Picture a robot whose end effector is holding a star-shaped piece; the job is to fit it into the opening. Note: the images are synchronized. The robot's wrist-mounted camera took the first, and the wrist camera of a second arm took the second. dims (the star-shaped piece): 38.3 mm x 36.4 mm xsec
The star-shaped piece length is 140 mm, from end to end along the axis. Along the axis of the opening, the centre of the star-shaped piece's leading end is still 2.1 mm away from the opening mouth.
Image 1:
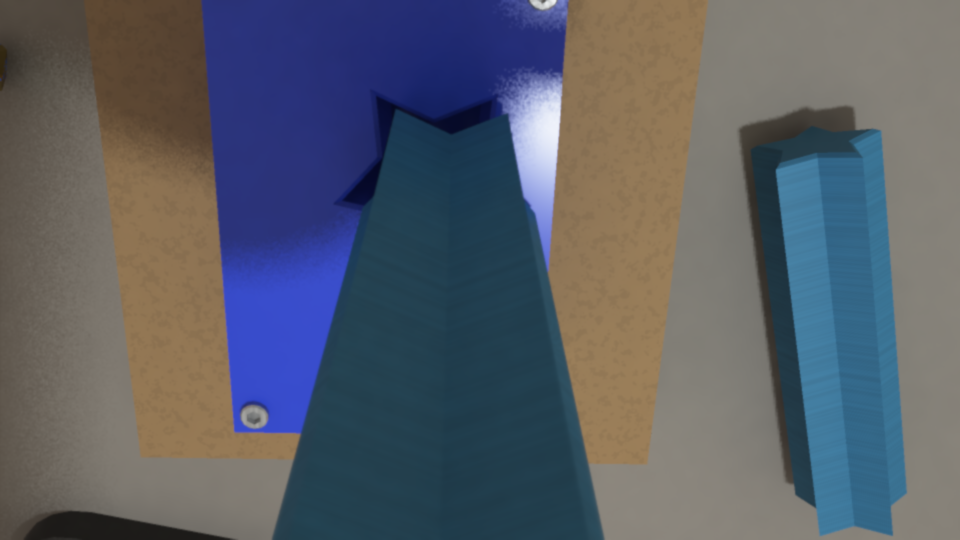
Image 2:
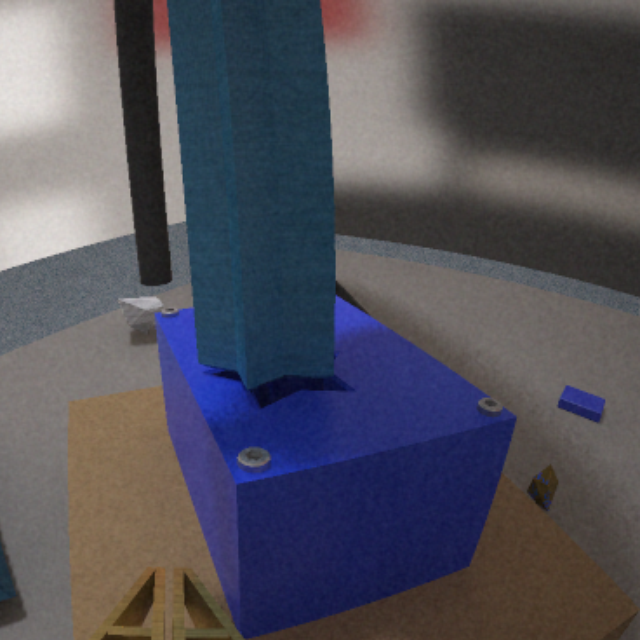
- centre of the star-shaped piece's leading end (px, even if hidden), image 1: (450, 181)
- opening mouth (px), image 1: (432, 176)
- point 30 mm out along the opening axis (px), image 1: (429, 220)
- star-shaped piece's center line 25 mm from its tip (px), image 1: (448, 224)
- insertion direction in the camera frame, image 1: [-0.04, -0.38, 0.93]
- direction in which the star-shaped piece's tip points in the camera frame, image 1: [-0.02, -0.43, 0.90]
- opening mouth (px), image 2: (283, 370)
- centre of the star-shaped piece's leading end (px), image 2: (269, 364)
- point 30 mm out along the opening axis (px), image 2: (282, 266)
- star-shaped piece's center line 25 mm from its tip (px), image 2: (267, 276)
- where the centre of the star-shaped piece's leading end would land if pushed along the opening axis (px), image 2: (269, 371)
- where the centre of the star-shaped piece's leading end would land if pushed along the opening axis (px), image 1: (450, 179)

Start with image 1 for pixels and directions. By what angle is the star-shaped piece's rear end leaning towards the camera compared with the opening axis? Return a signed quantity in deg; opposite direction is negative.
-3

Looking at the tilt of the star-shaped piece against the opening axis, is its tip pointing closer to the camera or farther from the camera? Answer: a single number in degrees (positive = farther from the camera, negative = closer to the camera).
-3

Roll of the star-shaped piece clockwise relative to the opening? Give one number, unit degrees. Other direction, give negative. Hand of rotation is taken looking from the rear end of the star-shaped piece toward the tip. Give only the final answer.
0

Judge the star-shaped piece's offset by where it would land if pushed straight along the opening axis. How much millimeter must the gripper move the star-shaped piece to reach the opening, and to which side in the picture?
3.9 mm to the left

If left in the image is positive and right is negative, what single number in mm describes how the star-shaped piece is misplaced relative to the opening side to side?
-3.9 mm

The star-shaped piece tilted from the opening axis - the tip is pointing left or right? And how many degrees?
0°

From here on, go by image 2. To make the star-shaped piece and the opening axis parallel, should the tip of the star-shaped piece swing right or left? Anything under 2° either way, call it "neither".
neither

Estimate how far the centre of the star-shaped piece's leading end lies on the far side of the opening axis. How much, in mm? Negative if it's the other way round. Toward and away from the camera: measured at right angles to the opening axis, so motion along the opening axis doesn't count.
-0.8

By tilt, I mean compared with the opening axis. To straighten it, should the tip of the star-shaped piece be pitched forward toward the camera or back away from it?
The tip should be pitched back away from the camera.

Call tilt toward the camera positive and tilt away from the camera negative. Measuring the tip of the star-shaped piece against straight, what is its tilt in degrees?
+3°

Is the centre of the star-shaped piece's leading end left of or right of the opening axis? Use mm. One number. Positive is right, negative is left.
-3.8
